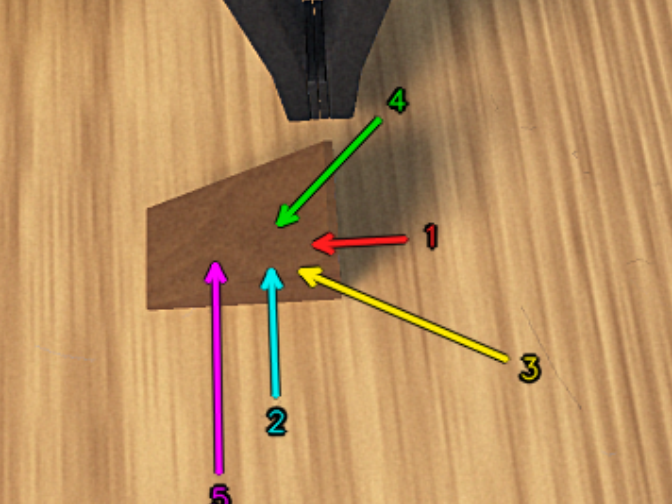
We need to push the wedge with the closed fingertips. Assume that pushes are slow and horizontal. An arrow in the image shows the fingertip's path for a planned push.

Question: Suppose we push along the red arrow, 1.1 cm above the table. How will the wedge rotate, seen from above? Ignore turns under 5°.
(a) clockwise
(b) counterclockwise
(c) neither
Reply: c
